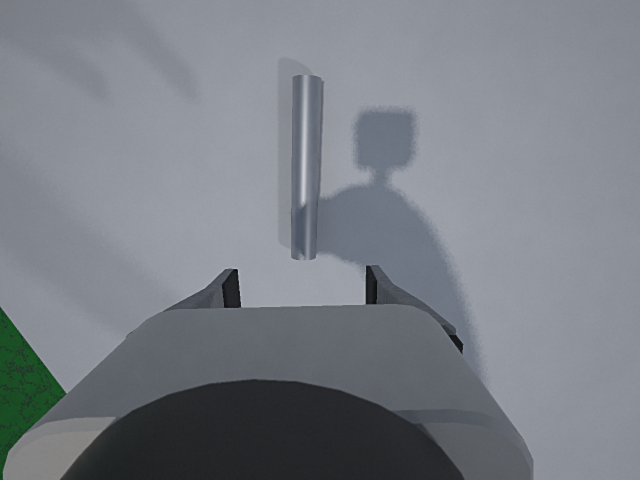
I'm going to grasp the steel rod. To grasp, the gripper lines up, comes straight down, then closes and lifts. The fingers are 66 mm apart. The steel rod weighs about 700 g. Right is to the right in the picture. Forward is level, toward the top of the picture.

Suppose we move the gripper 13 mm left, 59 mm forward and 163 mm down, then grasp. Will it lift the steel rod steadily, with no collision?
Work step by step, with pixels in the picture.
Open fingertips: (262, 166) and (329, 164)
Their height above the table: 7 mm
Way in: clear.
The fingers overlap it by 19 mm from their tips.
Width at the pads: 25 mm
Once gripped, the pads press on it head-on.
Weight: about 700 g
Center of mass: (305, 173), 8 mm horizontally from the middle of where it's gripped
The pads can hold that.
Answer: Yes.

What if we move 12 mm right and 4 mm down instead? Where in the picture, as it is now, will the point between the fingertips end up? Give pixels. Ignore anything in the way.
(325, 284)

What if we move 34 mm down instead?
(305, 266)
